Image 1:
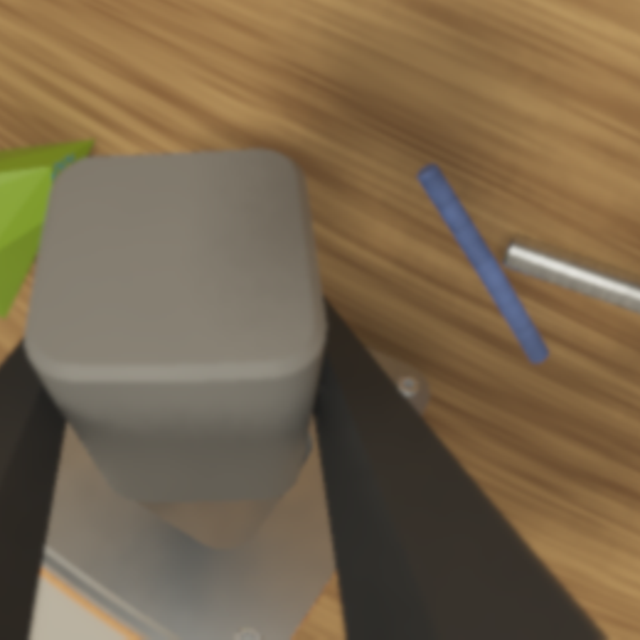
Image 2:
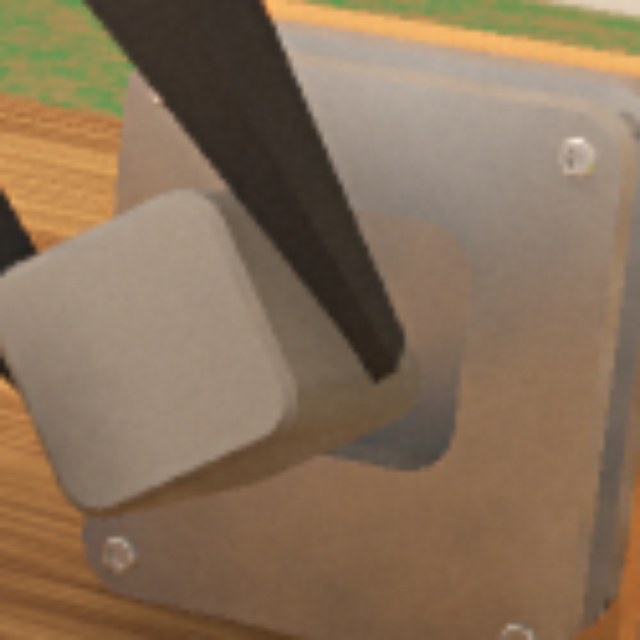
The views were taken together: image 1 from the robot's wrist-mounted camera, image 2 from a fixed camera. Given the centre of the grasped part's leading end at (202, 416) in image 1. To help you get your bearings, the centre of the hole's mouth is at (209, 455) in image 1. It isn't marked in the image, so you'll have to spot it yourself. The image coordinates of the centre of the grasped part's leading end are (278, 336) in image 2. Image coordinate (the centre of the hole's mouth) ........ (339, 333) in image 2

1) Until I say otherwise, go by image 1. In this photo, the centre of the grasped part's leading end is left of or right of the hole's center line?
left
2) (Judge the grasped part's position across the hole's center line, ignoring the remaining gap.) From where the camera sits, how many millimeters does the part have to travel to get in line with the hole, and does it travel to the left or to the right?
1.5 mm, to the right
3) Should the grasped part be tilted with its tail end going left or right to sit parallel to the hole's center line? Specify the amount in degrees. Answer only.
right, 4 deg
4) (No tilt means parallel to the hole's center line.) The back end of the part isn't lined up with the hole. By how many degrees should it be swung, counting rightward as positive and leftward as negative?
+4°
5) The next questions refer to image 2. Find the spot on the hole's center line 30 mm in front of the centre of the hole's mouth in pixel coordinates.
(258, 386)
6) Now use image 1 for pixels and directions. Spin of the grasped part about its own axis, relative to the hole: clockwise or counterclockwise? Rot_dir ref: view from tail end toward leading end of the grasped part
counterclockwise
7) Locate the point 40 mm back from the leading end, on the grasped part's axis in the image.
(179, 287)
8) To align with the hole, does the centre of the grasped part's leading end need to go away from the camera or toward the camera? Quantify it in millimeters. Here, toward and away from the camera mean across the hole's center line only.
away, 4.0 mm
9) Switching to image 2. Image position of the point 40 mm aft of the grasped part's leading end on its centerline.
(161, 352)
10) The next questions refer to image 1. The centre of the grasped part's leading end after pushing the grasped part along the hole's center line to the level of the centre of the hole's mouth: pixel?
(200, 473)
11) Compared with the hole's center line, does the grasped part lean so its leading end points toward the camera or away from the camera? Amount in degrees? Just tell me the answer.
away, 9 deg
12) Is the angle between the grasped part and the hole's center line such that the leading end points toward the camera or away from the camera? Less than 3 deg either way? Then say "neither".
away
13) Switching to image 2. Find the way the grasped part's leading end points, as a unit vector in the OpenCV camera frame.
[0.42, 0.00, 0.91]
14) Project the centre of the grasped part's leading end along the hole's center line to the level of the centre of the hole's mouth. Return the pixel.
(336, 299)
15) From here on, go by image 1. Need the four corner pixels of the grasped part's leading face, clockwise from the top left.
(122, 344), (283, 339), (294, 491), (112, 495)
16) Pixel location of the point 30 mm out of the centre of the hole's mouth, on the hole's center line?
(214, 369)
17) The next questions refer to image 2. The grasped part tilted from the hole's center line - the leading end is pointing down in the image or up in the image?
down
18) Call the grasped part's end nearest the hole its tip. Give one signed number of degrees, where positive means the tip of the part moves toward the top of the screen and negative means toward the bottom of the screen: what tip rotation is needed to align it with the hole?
10
